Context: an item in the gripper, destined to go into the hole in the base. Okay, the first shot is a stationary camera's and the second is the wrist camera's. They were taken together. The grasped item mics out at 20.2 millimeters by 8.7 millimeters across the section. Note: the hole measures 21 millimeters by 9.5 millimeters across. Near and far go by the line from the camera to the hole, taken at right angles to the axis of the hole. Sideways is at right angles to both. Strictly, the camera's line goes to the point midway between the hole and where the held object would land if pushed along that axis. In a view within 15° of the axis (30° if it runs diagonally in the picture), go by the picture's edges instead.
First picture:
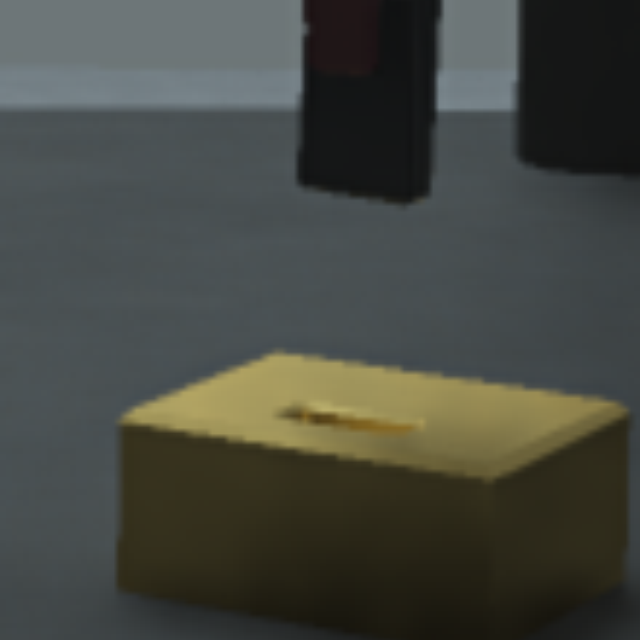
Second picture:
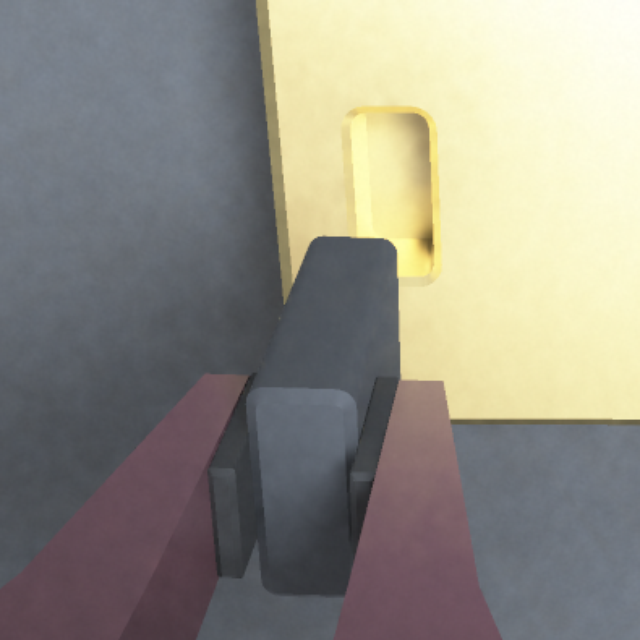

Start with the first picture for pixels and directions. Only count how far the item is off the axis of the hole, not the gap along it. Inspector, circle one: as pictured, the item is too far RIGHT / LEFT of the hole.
Right

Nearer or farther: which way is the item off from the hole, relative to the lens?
Nearer

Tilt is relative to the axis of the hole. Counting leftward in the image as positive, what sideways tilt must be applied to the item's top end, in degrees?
2°
